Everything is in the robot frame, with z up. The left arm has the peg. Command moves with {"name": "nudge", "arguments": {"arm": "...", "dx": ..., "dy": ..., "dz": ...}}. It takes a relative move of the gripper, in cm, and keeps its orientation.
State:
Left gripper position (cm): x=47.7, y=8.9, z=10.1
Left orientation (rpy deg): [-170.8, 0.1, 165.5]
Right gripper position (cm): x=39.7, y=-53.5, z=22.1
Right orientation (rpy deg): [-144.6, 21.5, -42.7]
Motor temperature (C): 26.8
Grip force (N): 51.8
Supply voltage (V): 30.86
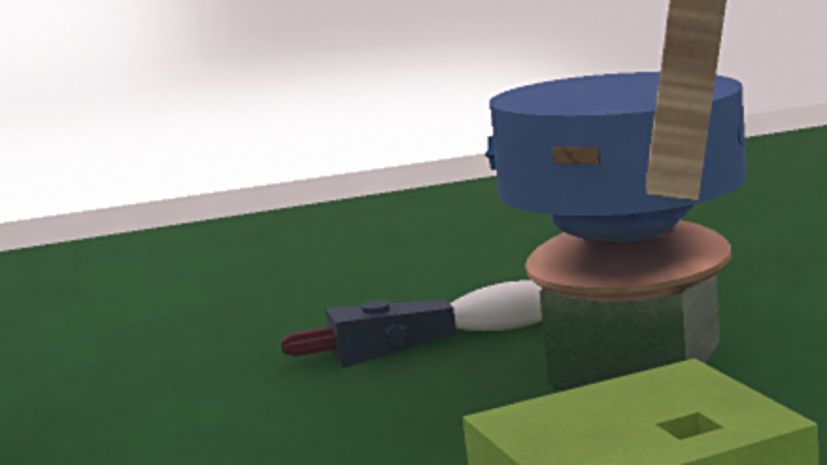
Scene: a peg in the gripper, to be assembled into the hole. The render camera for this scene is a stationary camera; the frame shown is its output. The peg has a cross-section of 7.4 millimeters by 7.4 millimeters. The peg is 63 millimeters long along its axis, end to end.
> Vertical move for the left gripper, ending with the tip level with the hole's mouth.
{"name": "nudge", "arguments": {"arm": "left", "dx": 0.0, "dy": 0.0, "dz": -3.5}}

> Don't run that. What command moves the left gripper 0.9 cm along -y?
{"name": "nudge", "arguments": {"arm": "left", "dx": 0.0, "dy": -0.9, "dz": 0.0}}

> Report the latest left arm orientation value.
[-170.8, 0.1, 165.5]
